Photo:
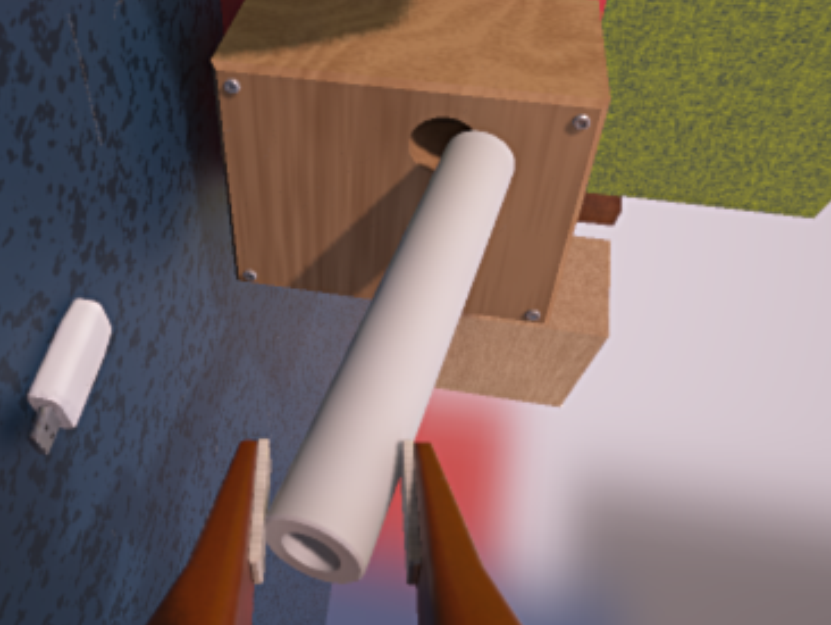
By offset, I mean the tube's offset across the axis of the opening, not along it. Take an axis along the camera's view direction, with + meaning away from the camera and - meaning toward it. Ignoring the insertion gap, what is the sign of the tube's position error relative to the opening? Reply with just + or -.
-
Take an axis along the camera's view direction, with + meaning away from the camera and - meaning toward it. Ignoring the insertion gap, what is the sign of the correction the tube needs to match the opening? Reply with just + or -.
+
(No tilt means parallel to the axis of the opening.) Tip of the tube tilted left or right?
Right
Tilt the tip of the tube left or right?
Left
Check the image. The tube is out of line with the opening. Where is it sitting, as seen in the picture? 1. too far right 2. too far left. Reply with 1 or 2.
1
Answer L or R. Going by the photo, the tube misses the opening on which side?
R
